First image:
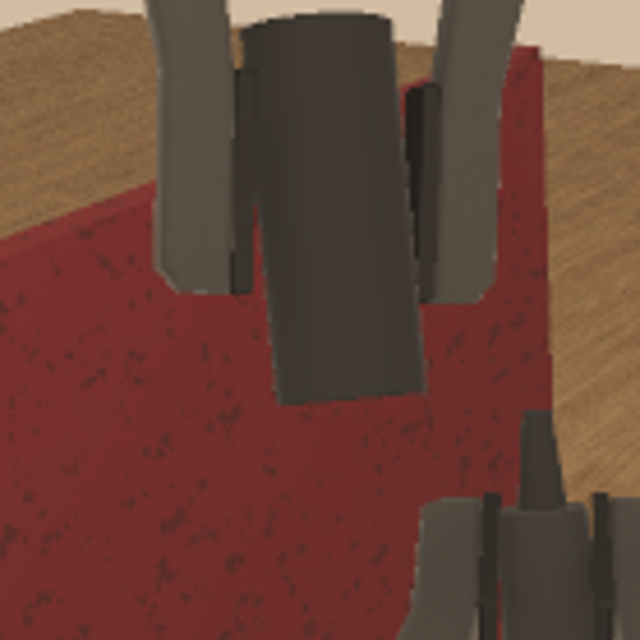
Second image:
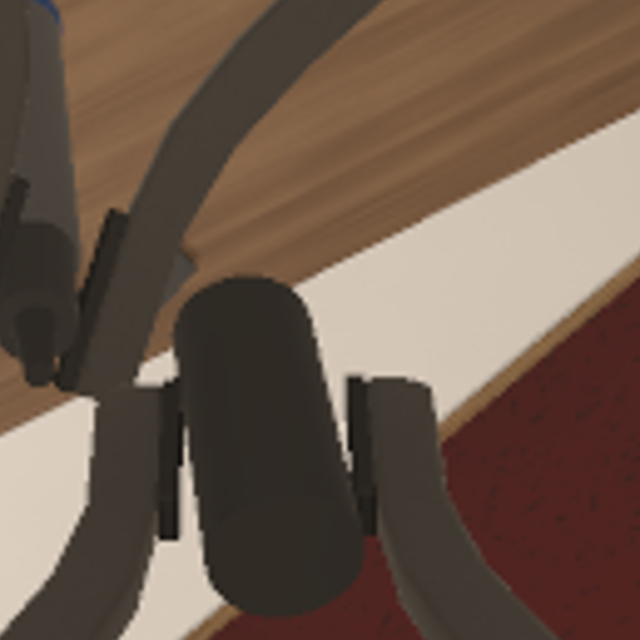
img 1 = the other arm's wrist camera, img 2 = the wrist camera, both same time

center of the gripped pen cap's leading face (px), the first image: [352, 399]
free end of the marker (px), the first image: [536, 410]
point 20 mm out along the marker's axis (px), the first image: [522, 186]
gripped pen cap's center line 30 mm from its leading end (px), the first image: [318, 41]
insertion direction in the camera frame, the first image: [0.06, 0.99, 0.13]
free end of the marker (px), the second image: [38, 375]
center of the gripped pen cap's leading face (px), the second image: [242, 332]
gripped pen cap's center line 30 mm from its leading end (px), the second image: [283, 548]
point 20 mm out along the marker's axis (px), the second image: [45, 499]
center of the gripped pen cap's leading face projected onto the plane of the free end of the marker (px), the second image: [238, 317]
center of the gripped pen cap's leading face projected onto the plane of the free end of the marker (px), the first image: [355, 432]

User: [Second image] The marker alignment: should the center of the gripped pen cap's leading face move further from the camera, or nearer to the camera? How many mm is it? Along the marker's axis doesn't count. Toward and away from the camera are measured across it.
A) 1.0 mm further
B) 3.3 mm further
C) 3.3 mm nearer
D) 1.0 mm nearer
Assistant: B

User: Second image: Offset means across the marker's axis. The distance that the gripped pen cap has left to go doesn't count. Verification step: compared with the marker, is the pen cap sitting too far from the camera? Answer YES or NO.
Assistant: NO

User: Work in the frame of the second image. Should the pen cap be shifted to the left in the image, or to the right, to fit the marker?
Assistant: It should be shifted to the left.

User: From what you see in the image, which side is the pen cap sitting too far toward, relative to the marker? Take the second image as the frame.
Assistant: The right

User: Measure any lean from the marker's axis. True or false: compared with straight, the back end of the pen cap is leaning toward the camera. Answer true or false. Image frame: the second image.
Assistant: false

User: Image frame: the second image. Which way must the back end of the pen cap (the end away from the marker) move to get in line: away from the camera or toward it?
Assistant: Toward it
